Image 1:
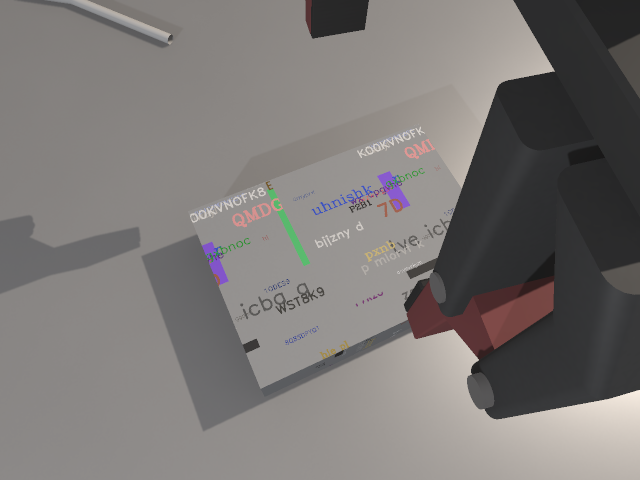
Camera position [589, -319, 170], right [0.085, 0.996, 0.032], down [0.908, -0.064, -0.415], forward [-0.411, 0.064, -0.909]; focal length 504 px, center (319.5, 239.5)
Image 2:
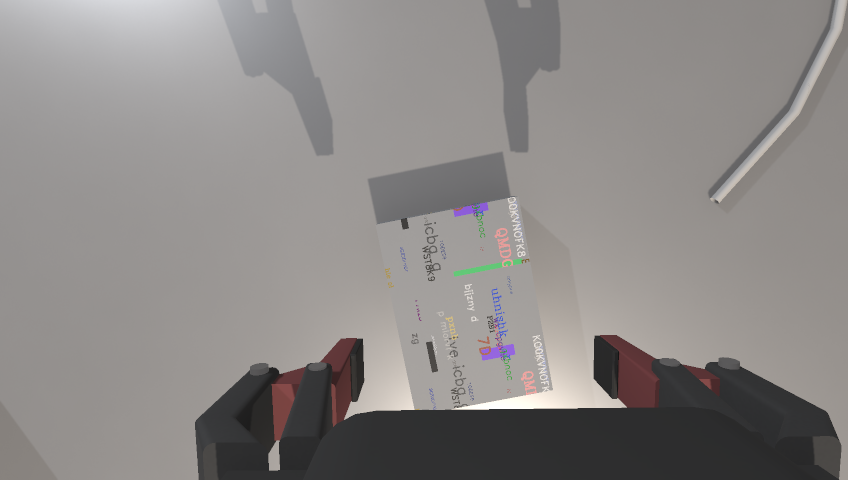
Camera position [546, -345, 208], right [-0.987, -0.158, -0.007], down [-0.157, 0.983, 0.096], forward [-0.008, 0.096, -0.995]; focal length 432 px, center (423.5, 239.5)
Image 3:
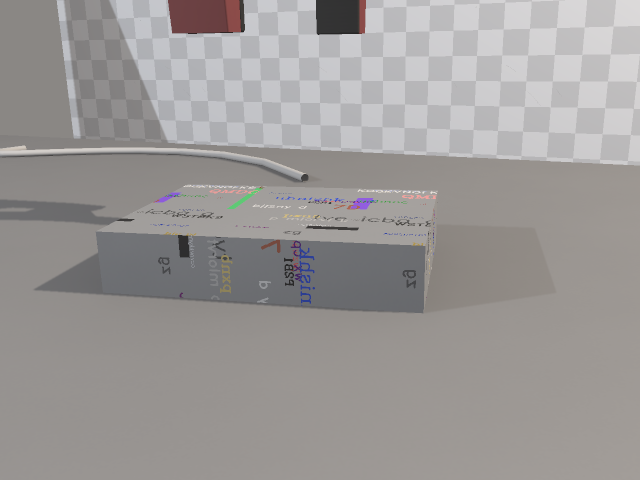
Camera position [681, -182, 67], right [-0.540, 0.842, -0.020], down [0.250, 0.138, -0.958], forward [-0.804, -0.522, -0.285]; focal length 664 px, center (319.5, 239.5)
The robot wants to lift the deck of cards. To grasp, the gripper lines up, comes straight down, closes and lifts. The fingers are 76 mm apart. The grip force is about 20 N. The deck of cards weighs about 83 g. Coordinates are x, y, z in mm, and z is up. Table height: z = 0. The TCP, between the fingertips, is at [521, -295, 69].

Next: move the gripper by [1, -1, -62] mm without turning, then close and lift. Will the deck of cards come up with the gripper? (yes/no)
yes
